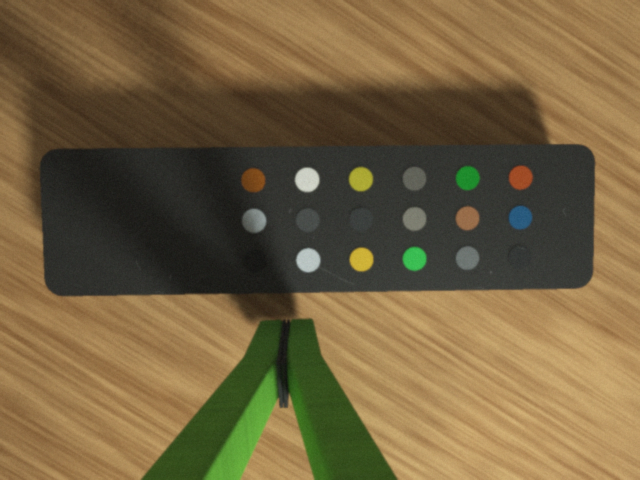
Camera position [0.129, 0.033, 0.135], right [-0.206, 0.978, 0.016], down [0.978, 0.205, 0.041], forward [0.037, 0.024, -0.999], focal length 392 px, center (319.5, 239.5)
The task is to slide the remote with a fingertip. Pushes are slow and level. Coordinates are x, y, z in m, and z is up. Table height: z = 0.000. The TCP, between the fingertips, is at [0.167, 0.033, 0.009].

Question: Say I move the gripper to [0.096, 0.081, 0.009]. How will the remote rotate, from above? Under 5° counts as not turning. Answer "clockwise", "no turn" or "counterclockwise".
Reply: counterclockwise
